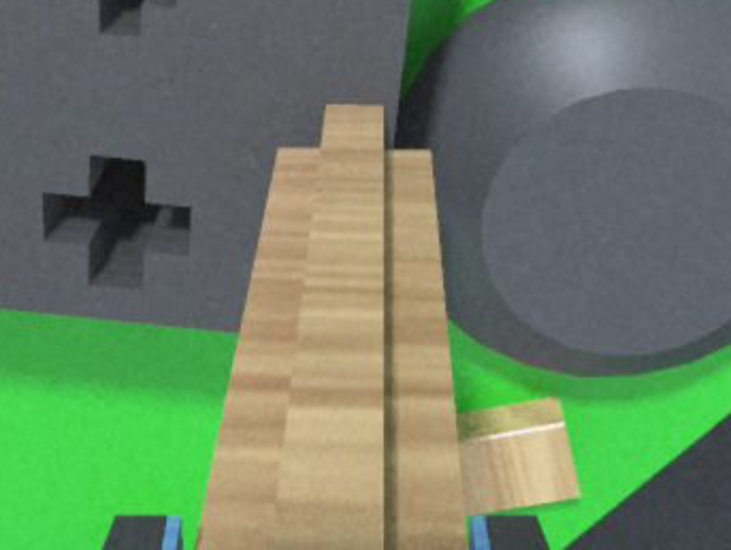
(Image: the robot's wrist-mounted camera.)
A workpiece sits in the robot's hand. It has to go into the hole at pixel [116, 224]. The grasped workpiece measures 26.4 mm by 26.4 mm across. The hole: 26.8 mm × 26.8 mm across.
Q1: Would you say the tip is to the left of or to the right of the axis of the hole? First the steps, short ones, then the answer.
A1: Tip at (354, 174), hole at (116, 224)
Gap along the axis ≈ 0.2 mm
Pushed straight in, it lands at (354, 174)
Its miss has a component of 215.9 px to the right
Scale that way ≈ 5.63 px/mm
Offset = 215.9 / 5.63 = 38.3 mm
Final answer: Right
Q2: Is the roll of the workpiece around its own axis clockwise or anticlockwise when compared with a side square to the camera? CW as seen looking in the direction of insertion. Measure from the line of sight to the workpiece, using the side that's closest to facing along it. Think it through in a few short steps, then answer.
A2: Across its tip, its midline runs from (278, 173) to (429, 176)
Square to the camera, that would run from (278, 170) to (429, 179)
So it's rolled about 2° anticlockwise
Final answer: Anticlockwise
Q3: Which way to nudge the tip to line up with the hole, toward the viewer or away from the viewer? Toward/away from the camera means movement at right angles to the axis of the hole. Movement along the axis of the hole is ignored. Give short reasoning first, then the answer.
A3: Tip at (354, 174), hole at (116, 224)
Gap along the axis ≈ 0.2 mm
Pushed straight in, it lands at (354, 174)
Its miss has a component of 109.5 px toward the viewer
Scale that way ≈ 4.97 px/mm
Offset = 109.5 / 4.97 = 22.0 mm
Final answer: Away
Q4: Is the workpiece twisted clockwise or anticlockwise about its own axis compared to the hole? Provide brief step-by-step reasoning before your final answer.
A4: Across its tip, its midline runs from (278, 173) to (429, 176)
Matched to the hole, that would run from (279, 167) to (429, 182)
So it's rolled about 5° anticlockwise
Final answer: Anticlockwise
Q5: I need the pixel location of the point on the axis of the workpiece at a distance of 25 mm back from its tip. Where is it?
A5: (350, 246)
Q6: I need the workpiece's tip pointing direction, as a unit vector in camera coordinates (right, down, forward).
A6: [0.05, -0.38, 0.92]
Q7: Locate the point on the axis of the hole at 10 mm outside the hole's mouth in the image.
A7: (103, 252)
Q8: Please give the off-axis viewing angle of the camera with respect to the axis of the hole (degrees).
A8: 32°
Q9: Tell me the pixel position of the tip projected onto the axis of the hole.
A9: (116, 224)
